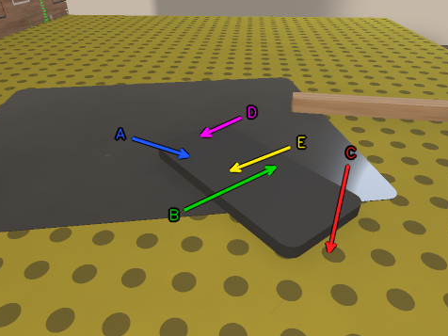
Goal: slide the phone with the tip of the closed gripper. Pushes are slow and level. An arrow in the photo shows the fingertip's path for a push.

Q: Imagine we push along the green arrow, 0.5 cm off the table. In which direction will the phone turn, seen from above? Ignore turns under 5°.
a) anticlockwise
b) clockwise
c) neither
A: a
